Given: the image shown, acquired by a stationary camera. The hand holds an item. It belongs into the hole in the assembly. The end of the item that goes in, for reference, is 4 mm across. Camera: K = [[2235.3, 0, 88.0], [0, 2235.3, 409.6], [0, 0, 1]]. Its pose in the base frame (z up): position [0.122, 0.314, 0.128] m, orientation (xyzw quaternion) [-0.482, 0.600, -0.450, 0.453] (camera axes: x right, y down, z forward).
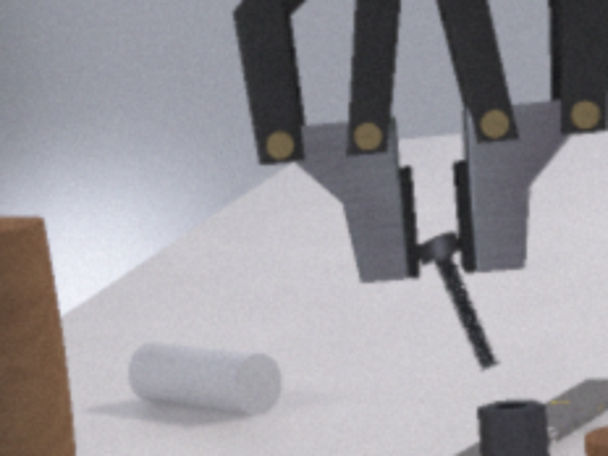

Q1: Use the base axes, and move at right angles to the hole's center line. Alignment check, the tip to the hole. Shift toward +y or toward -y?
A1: -y
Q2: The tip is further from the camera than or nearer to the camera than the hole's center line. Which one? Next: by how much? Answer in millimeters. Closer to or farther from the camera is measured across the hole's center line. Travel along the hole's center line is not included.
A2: Hard to tell from this view: somewhere between 8 mm nearer and 2 mm further. I'd look again from closer, or from another side.
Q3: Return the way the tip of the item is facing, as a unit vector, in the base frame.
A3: [-0.29, -0.25, -0.93]
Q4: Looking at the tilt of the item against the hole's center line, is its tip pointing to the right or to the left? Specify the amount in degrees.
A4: 19° right
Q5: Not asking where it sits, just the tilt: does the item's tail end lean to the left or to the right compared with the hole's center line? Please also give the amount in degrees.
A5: 19° left
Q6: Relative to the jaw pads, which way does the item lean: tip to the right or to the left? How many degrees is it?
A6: 18° right
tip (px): [490, 368]
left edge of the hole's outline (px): [495, 407]
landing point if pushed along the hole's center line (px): [493, 408]
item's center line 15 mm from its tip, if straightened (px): [483, 283]
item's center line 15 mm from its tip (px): [456, 289]
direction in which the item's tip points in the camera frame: [0.38, 0.92, -0.08]
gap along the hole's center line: 7 mm
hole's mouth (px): [511, 406]
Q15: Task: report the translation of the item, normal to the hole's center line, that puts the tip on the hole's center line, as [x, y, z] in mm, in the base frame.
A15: [-0.4, -3.1, 0.0]
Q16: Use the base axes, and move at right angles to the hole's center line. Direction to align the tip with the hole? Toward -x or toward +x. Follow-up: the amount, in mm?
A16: 0 mm
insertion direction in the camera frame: [0.11, 0.98, 0.19]
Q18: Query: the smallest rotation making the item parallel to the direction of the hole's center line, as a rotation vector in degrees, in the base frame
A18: [14, -17, 0]
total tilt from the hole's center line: 22°
